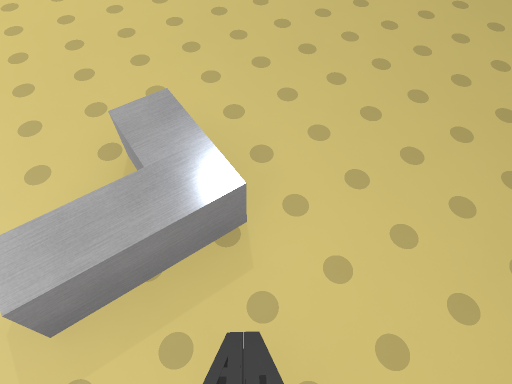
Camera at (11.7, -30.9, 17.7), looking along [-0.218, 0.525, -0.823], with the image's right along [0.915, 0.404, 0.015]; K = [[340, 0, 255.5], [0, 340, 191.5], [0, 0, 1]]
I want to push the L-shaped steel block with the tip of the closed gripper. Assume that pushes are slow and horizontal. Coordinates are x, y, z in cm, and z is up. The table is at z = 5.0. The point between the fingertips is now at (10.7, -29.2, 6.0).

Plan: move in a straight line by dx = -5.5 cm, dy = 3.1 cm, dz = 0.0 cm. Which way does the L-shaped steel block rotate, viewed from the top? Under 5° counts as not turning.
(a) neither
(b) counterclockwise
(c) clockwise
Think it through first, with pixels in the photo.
The push goes from (243, 352) to (151, 213).
In the photo, it goes mostly up.
The center of mass is at (144, 202). Projected to the push's height, it's at (146, 207).
The push's line passes through the center of mass.
Pushing up, through the center of mass, slides it with almost no turn.
Answer: a

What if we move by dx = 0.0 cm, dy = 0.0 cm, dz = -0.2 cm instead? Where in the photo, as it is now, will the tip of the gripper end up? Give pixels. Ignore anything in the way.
(243, 353)
